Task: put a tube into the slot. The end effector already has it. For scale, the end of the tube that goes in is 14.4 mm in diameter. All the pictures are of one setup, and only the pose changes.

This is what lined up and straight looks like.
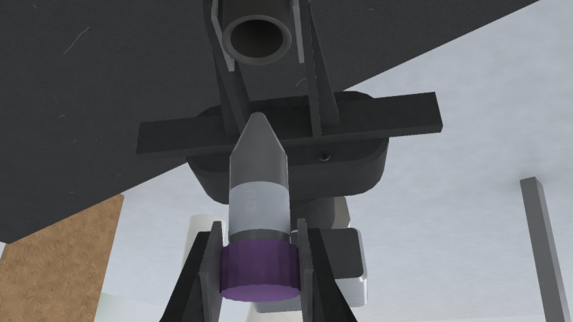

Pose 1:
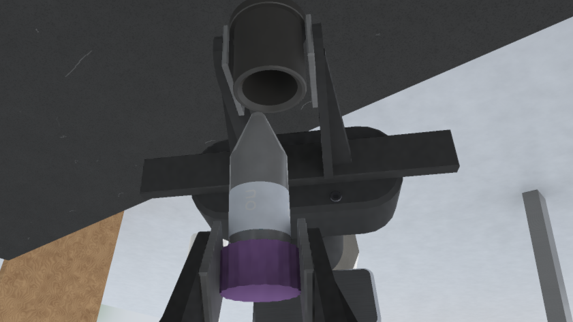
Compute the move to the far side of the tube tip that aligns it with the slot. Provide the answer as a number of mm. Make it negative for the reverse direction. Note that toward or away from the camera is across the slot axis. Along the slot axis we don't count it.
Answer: 0.8
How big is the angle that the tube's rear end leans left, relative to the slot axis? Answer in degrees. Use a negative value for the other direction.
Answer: 0
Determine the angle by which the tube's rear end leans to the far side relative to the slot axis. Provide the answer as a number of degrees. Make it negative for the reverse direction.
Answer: 1
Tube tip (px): [257, 115]
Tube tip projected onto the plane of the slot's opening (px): [257, 90]
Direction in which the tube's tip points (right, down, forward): [-0.02, -0.90, 0.44]

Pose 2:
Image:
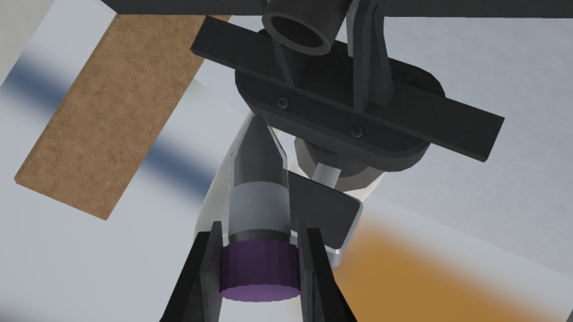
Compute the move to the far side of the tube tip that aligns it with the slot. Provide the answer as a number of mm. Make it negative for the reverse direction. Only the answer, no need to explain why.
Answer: 0.0
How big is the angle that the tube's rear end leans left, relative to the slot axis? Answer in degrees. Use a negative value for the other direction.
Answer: -21
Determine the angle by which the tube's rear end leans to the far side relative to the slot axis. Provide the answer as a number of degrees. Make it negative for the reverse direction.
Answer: -27
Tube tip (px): [257, 115]
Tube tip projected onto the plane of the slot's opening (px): [295, 36]
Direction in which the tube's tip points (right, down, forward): [-0.02, -0.90, 0.44]
